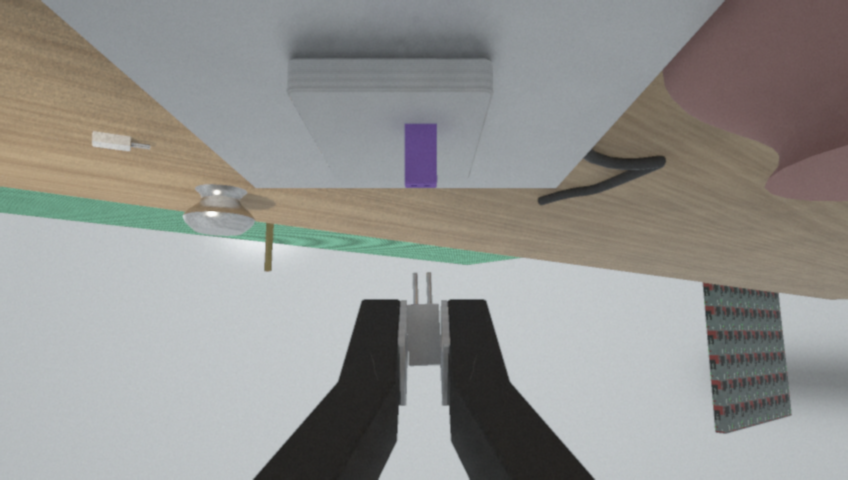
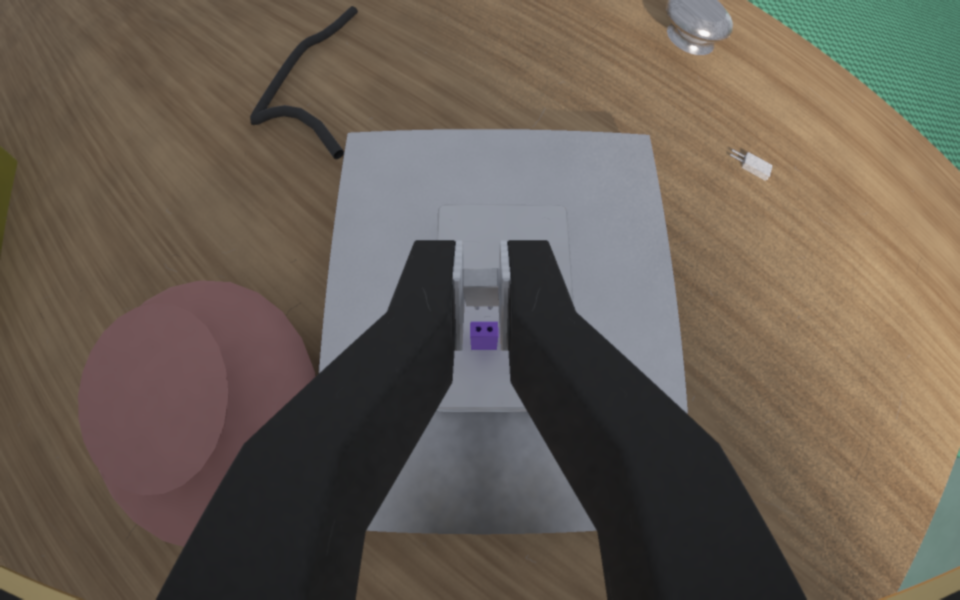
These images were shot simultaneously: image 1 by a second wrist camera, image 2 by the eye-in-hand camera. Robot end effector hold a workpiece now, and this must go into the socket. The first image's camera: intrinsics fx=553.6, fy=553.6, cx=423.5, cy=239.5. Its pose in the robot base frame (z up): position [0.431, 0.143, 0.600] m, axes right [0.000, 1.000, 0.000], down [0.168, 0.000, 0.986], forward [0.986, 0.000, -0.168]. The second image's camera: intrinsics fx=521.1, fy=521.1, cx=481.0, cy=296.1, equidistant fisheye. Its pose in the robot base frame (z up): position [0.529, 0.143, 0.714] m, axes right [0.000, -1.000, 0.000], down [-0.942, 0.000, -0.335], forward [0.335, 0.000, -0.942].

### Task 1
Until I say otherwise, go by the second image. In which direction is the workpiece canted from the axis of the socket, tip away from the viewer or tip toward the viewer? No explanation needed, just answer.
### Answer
away
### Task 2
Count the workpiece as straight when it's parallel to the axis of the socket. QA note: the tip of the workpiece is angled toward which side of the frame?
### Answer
Right
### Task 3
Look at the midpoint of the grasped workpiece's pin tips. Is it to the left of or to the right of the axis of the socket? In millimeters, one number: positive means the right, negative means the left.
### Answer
-0.3
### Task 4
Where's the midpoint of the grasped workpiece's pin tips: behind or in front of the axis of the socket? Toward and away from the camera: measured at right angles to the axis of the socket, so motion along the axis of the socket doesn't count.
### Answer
in front
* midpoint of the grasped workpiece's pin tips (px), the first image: [421, 272]
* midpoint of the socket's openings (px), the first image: [420, 186]
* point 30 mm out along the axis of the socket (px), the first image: [420, 299]
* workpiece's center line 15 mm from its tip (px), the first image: [423, 332]
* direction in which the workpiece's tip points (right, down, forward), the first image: [-0.04, -0.98, 0.20]
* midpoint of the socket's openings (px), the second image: [484, 329]
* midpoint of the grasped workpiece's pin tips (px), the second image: [483, 307]
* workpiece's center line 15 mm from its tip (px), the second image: [481, 289]
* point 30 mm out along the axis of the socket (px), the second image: [484, 295]
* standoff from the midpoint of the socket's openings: 23.1 mm
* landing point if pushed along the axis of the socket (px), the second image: [483, 331]
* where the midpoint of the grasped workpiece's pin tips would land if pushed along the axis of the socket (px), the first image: [421, 185]
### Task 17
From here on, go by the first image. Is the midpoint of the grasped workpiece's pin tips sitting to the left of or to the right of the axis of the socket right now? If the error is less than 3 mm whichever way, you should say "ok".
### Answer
ok
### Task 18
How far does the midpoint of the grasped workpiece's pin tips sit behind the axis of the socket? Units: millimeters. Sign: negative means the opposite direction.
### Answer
-0.7
